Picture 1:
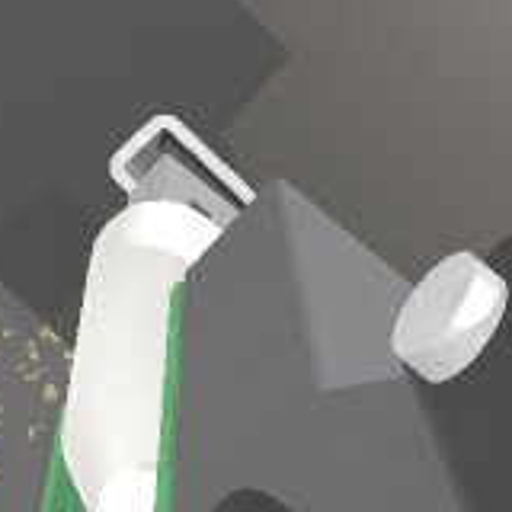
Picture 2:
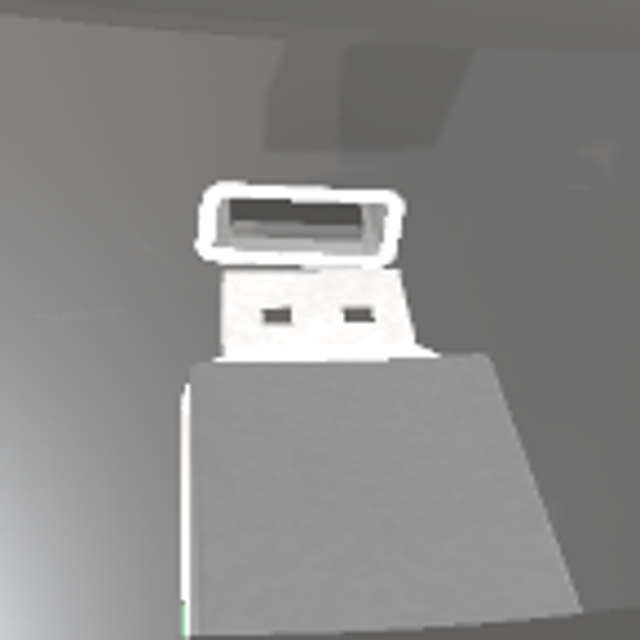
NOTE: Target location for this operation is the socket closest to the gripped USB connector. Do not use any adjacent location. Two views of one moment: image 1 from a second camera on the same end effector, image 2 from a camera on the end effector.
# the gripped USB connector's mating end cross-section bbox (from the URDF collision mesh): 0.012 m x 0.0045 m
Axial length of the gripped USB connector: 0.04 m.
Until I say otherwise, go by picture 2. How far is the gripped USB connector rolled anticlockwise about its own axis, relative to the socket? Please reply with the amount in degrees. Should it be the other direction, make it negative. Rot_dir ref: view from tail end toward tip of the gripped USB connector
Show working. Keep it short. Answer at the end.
Across its tip, its midline runs from [221, 294] to [396, 291]
Matched to the socket, that would run from [221, 289] to [395, 296]
So it's rolled about 4° anticlockwise
Final answer: 4

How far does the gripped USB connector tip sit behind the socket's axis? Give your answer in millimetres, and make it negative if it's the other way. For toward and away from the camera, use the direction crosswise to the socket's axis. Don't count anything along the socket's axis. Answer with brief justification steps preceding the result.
Picture 2: tip at [309, 294], socket at [300, 227]
Picture 1: tip at [208, 222], socket at [199, 199]
Let g be the gap along the axis, d the offset away from picture 2's camera, and s the offset to the right in picture 2
s ≈ -0.1 mm
In picture 2 it looks 4.9 mm out along the axis: 0.54 g + 0.84 d = 4.9
In picture 1 it looks 1.6 mm out along the axis: 0.41 g - 0.8 d - 0.44 s = 1.6
Solving: g = 6.7 mm, d = 1.5 mm
Final answer: 1.5
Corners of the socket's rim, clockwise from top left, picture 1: [121, 166], [164, 125], [276, 231], [232, 272]
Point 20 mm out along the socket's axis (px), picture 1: [192, 324]
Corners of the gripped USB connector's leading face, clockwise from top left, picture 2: [222, 269], [398, 266], [394, 316], [220, 319]
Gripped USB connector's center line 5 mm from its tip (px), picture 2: [314, 335]
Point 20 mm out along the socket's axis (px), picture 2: [325, 391]
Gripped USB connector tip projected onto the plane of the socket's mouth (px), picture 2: [301, 242]
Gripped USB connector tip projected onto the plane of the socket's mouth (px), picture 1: [209, 185]
